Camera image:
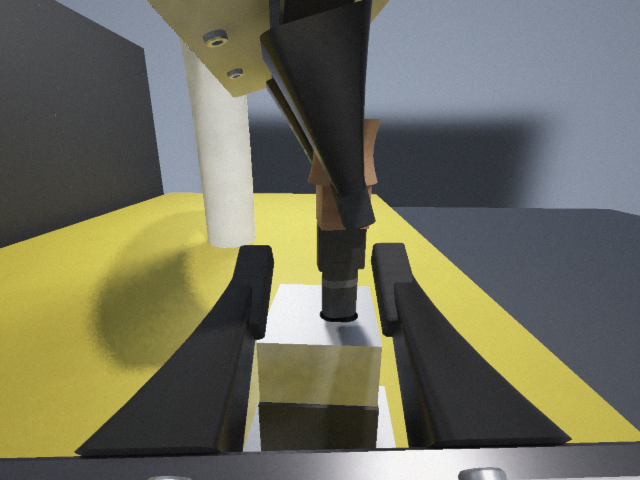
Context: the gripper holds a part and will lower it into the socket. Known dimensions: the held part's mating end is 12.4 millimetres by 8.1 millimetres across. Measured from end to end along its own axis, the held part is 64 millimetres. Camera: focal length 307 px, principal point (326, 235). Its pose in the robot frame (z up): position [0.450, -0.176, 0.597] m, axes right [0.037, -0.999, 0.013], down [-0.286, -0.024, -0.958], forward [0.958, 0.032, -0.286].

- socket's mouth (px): (338, 314)
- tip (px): (338, 311)
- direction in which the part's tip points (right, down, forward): [-0.01, 0.94, 0.33]
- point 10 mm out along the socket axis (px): (339, 289)
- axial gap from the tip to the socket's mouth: 2.4 mm
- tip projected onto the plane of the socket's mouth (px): (338, 317)
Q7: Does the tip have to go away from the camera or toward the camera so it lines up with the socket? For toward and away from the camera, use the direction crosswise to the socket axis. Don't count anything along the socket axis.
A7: away
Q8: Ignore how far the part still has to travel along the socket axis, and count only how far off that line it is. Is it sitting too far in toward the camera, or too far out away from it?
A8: Too far in toward the camera
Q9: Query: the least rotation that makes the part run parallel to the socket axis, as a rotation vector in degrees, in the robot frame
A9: [0, 3, 0]
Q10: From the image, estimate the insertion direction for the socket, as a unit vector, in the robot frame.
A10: [0.00, 0.00, -1.00]
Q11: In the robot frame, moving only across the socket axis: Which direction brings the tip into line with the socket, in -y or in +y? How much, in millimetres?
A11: 0.0 mm
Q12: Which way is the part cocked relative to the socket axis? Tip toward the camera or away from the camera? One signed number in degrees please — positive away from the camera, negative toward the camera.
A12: 3
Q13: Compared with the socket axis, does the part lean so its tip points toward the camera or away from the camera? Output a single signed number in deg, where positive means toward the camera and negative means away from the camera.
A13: -3
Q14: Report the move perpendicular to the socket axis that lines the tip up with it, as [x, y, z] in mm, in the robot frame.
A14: [1.7, 0.0, 0.0]
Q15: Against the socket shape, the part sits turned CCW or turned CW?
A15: CCW
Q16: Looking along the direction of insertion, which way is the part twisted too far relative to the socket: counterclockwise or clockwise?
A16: counterclockwise
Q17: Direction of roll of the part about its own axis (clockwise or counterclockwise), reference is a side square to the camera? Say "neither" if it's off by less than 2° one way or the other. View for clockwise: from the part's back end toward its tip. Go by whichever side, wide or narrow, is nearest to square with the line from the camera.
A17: counterclockwise
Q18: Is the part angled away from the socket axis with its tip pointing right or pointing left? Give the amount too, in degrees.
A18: 0°
